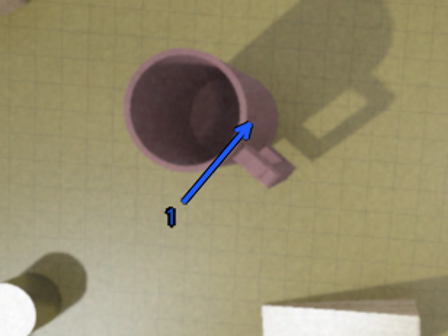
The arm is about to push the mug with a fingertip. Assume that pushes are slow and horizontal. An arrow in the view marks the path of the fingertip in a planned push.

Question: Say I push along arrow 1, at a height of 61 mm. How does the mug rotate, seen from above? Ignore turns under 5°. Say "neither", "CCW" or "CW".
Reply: CCW
